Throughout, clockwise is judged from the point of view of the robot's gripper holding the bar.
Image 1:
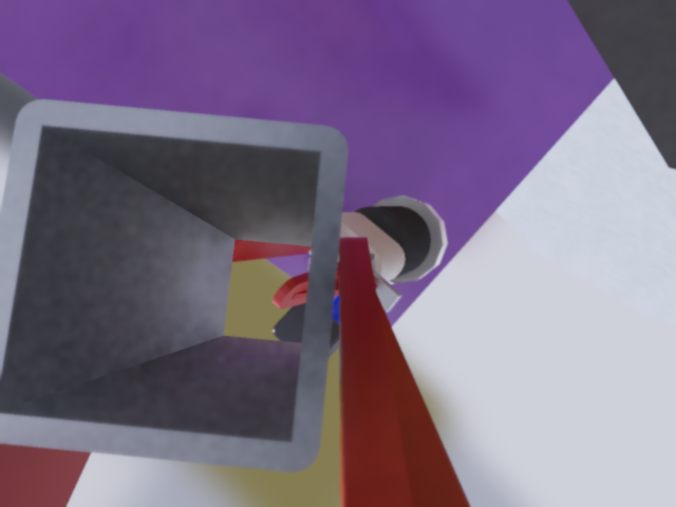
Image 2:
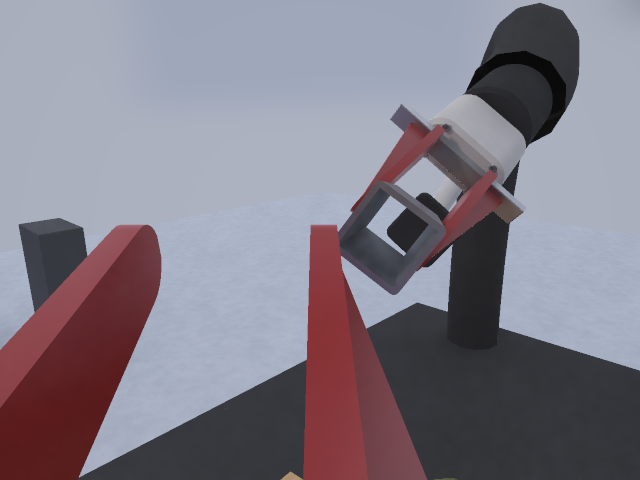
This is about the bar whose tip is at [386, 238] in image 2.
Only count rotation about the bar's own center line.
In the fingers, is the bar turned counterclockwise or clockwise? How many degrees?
5.5° clockwise
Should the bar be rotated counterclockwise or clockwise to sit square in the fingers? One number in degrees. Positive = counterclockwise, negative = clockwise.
+5.5
